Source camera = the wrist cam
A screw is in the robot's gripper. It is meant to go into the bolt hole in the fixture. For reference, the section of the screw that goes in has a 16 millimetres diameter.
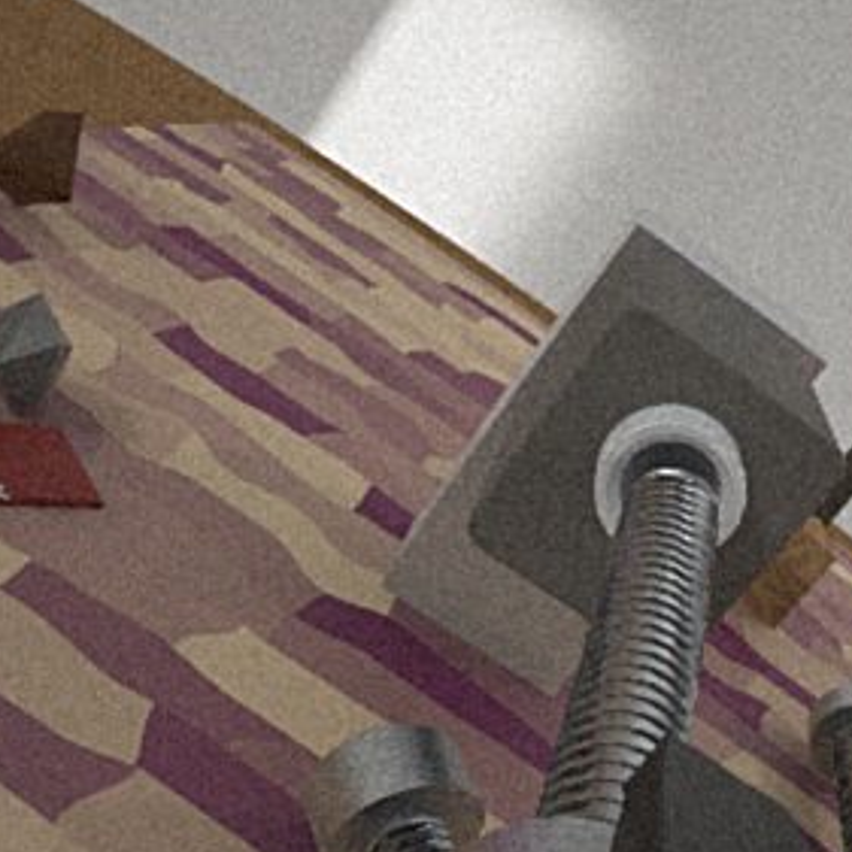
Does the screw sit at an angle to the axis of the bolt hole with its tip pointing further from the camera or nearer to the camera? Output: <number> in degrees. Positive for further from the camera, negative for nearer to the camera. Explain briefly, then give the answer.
If it were straight, the screw would be seen about 21° from end-on
It's seen about 28° from end-on
Its back end leans 28 - 21 = 7° further from the camera, so its tip points nearer to the camera
Answer: -7

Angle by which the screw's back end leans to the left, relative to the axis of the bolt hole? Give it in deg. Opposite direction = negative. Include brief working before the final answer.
Tip at [671, 509]
50 mm back along its center line: [634, 692]
If it were straight, that would be at [672, 658]
The difference has a component of 37.6 px to the left
At about 8.05 px/mm, that's 37.6 / 8.05 = 4.7 mm
Its back end leans asin(4.7 / 50) = 5° that way, so its tip points to the right
Answer: 5
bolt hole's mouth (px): [670, 494]
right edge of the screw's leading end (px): [716, 511]
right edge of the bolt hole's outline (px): [722, 494]
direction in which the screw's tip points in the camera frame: [0.16, -0.58, 0.80]
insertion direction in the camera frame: [0.07, -0.49, 0.87]
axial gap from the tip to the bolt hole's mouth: 7.8 mm
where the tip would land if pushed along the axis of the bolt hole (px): [671, 492]
